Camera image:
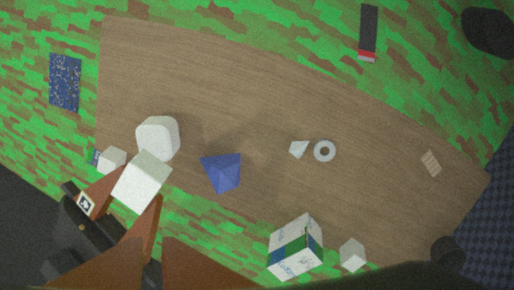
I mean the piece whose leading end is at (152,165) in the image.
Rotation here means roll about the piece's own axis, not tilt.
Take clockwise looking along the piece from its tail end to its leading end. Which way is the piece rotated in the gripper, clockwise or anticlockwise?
clockwise

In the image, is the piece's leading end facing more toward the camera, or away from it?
toward

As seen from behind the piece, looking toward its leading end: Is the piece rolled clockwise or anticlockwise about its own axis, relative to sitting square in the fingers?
clockwise
